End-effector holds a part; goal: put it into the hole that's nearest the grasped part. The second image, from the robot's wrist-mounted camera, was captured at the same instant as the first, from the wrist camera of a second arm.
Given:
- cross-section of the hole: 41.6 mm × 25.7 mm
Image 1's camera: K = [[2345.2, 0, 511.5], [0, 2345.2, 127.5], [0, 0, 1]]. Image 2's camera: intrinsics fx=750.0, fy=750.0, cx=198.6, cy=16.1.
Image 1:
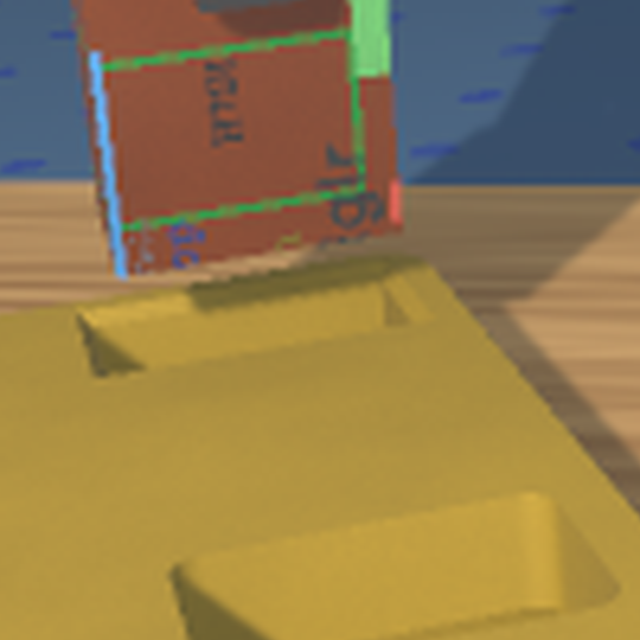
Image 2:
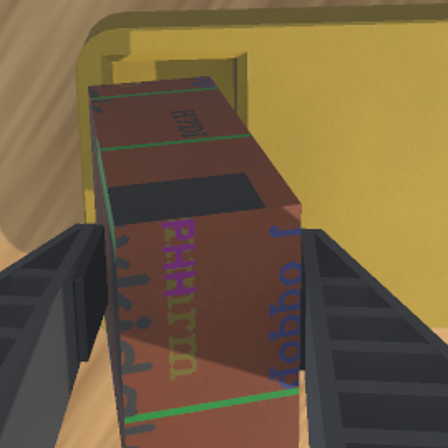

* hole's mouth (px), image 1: (250, 316)
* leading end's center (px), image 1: (247, 219)
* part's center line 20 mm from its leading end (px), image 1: (234, 86)
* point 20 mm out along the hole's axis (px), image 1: (233, 176)
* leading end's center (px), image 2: (153, 176)
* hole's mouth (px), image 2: (177, 157)
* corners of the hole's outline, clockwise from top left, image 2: (111, 64), (237, 61), (239, 245), (120, 249)
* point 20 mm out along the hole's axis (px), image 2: (177, 203)
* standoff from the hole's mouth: 0.0124 m
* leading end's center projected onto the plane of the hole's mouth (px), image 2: (155, 150)
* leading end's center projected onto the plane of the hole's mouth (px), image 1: (258, 304)
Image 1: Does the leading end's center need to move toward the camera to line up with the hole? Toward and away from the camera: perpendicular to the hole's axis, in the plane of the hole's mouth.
yes
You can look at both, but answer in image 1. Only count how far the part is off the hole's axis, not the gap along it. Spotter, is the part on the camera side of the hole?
No
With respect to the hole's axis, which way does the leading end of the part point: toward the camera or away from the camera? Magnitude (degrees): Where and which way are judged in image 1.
10 degrees away
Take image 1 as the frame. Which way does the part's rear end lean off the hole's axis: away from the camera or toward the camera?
toward
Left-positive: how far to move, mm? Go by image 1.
1.2 mm
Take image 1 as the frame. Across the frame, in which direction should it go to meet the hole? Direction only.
left
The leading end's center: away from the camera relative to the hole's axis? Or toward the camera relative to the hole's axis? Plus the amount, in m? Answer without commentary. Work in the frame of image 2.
0.0014 m toward
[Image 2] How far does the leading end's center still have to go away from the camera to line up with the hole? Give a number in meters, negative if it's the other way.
+0.0014
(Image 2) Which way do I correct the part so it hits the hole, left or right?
right
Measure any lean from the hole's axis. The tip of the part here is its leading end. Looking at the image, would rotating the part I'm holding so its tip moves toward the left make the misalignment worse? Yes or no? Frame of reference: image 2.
Yes
